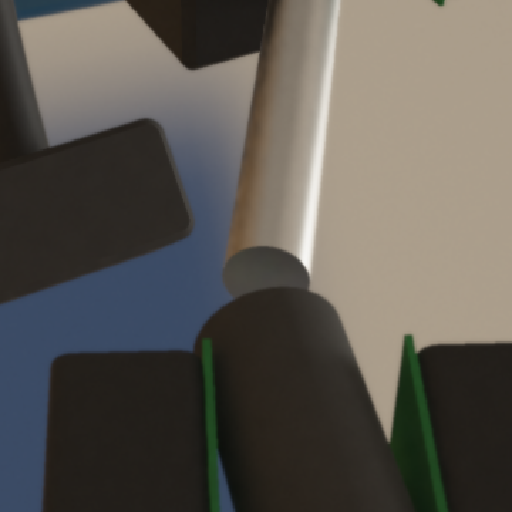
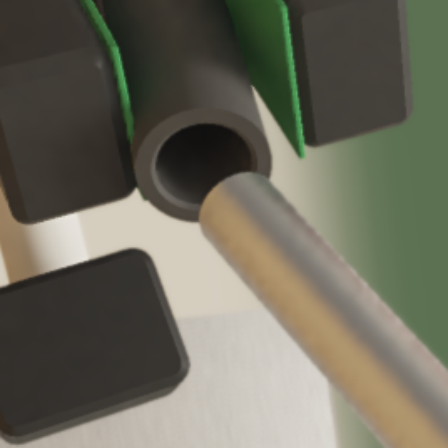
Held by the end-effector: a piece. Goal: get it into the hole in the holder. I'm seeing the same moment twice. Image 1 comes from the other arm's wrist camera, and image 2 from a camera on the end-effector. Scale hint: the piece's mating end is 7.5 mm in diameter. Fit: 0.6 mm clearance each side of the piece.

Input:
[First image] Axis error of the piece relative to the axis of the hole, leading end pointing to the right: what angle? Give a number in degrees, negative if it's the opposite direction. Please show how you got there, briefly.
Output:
Leading end at [265, 278]
30 mm back along its center line: [294, 70]
If it were straight, that would be at [197, 80]
The difference has a component of 95.5 px to the right
At about 10.18 px/mm, that's 95.5 / 10.18 = 9.4 mm
Its back end leans asin(9.4 / 30) = 18° that way, so its leading end points to the left
Final answer: -18
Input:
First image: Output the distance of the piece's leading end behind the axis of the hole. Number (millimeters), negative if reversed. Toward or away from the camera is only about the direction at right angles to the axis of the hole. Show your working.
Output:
Leading end at [265, 278], hole at [267, 344]
Gap along the axis ≈ 8.6 mm
Pushed straight in, it lands at [290, 349]
Its miss has a component of 11.9 px away from the viewer
Scale that way ≈ 8.56 px/mm
Offset = 11.9 / 8.56 = 1.4 mm
Final answer: +1.4
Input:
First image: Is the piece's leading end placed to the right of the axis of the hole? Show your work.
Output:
Leading end at [265, 278], hole at [267, 344]
Gap along the axis ≈ 8.6 mm
Pushed straight in, it lands at [290, 349]
Its miss has a component of 19.6 px to the right
Scale that way ≈ 12.52 px/mm
Offset = 19.6 / 12.52 = 1.6 mm
Final answer: Yes
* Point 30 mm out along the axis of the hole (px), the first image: [195, 125]
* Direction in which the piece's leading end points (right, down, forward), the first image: [-0.14, 0.73, -0.67]
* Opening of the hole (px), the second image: [204, 167]
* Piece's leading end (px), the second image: [238, 210]
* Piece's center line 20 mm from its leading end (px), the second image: [355, 341]
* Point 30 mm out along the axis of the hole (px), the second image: [258, 384]
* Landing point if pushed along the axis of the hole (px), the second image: [224, 155]
